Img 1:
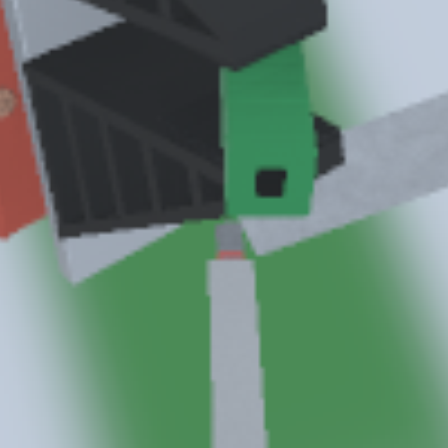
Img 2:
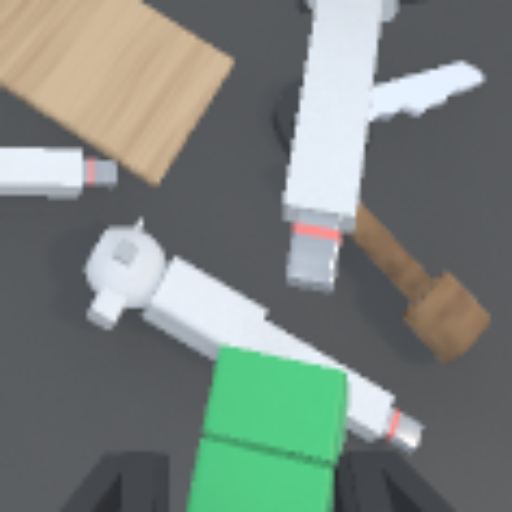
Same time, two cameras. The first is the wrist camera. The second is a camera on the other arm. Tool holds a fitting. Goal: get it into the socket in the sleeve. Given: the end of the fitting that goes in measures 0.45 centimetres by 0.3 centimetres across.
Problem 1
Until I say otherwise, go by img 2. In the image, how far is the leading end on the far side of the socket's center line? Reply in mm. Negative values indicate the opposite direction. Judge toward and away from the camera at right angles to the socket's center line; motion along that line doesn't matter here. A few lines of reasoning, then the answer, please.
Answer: Img 2: leading end at [309, 284], socket at [286, 370]
Img 1: leading end at [229, 235], socket at [270, 182]
Let g be the gap along the axis, d the offset away from img 2's camera, and s the offset to the right in img 2
s ≈ 0.9 mm
In img 2 it looks 7.7 mm out along the axis: 0.98 g - 0.19 d = 7.7
In img 1 it looks -5.3 mm across the axis (right is positive): 1.0 d - 0.01 s = -5.3
Solving: g = 6.8 mm, d = -5.3 mm
Answer: -5.3

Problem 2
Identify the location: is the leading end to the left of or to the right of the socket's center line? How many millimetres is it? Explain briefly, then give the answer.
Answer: Leading end at [309, 284], socket at [286, 370]
Gap along the axis ≈ 6.8 mm
Pushed straight in, it lands at [297, 360]
Its miss has a component of 9.3 px to the right
Scale that way ≈ 10.95 px/mm
Offset = 9.3 / 10.95 = 0.8 mm
Answer: right, 0.8 mm

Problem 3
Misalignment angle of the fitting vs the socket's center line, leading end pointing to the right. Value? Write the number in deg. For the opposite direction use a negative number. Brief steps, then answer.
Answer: Leading end at [309, 284]
30 mm back along its center line: [349, 10]
If it were straight, that would be at [353, 10]
The difference has a component of 4.1 px to the left
At about 9.21 px/mm, that's 4.1 / 9.21 = 0.4 mm
Its back end leans asin(0.4 / 30) = 1° that way, so its leading end points to the right
Answer: 1

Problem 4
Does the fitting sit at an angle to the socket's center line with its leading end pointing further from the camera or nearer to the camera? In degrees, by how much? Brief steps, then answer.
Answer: Leading end at [309, 284]
30 mm back along its center line: [349, 10]
If it were straight, that would be at [353, 10]
The difference has a component of 0.3 px further from the camera
At about 4.45 px/mm, that's 0.3 / 4.45 = 0.1 mm
Its back end leans asin(0.1 / 30) = 0° that way
Answer: 0 degrees

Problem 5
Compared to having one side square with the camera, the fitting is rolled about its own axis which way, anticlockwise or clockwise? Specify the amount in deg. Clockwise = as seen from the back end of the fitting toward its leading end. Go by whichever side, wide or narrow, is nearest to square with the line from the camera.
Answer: Can't tell exactly from this view: probably between 19 degrees clockwise and 23 degrees anticlockwise. A closer look or another angle would help.
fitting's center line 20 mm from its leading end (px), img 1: [236, 395]
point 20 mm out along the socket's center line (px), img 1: [283, 328]
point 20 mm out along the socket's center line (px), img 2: [319, 170]
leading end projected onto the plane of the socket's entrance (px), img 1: [227, 190]
